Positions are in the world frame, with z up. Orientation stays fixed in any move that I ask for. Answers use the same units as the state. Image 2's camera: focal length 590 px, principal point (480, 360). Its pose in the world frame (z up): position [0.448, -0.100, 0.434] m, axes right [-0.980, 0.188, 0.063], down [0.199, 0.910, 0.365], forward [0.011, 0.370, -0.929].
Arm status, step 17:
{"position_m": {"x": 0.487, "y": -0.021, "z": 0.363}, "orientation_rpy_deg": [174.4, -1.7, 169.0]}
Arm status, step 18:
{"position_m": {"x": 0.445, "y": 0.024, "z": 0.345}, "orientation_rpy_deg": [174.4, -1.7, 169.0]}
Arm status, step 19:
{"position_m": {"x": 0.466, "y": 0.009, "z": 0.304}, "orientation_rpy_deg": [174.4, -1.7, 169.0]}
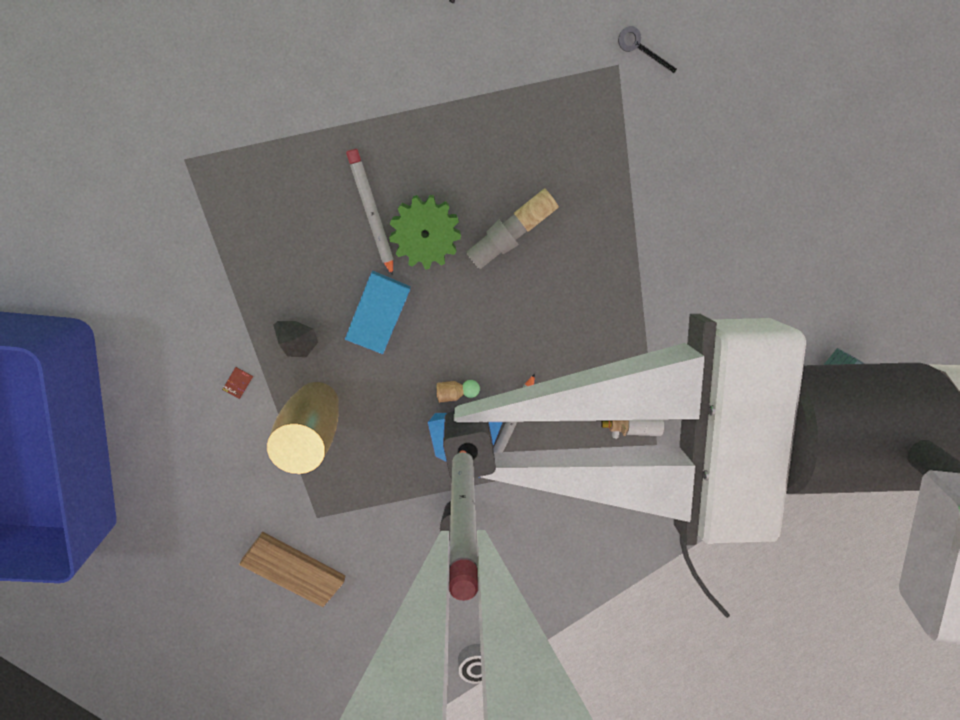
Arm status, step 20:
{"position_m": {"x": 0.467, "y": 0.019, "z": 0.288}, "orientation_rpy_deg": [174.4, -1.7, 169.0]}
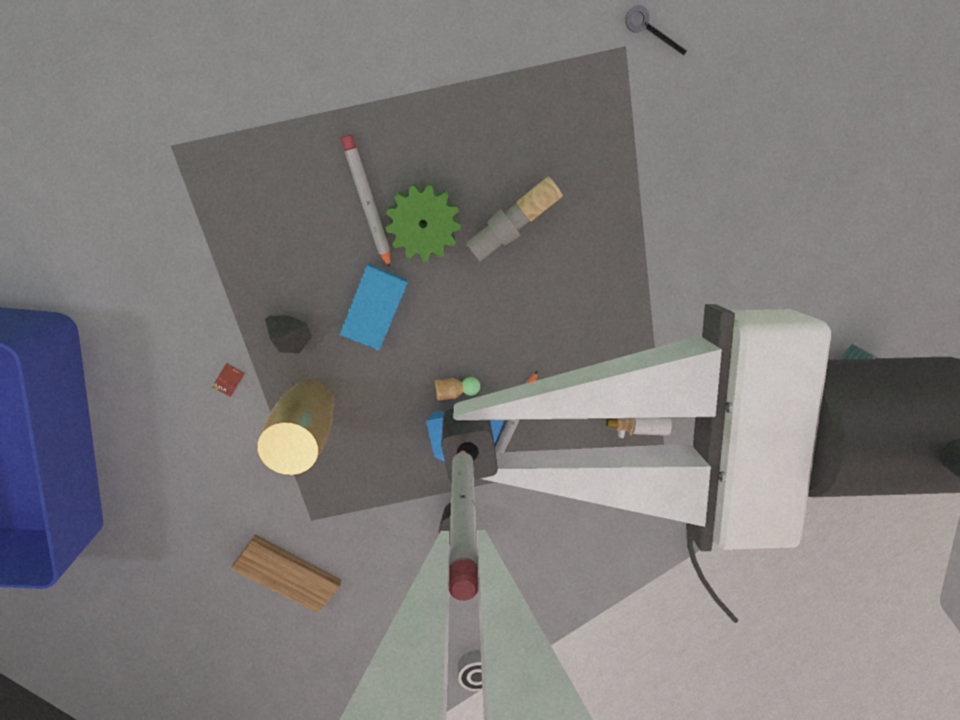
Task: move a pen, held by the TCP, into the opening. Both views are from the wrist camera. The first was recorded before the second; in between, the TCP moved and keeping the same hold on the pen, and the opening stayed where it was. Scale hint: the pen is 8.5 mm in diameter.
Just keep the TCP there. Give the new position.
{"x": 0.467, "y": 0.019, "z": 0.288}

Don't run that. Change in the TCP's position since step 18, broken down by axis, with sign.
{"x": 0.022, "y": -0.005, "z": -0.057}

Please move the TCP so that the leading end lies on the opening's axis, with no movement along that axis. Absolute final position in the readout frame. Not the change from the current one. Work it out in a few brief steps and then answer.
Now at {"x": 0.467, "y": 0.019, "z": 0.288}
Move by {"x": -0.002, "y": 0.002, "z": 0.000}
x: 0.467 - 0.002 = 0.465
y: 0.019 + 0.002 = 0.021
z: 0.288 + 0.000 = 0.288
So: {"x": 0.465, "y": 0.021, "z": 0.288}
